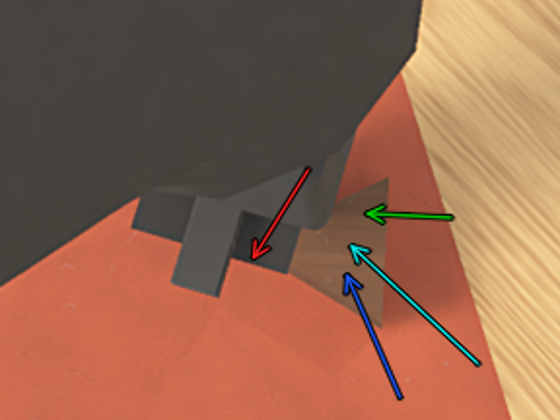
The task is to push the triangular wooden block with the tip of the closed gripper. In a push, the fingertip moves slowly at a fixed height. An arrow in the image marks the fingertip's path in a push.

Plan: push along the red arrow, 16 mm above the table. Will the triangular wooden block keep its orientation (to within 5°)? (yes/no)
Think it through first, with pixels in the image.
The push goes from (308, 169) to (253, 257).
In the image, it goes mostly down.
The center of mass is at (341, 252).
The push's line passes left of the center of mass.
Pushing down, left of the center of mass, turns it counterclockwise.
Answer: no
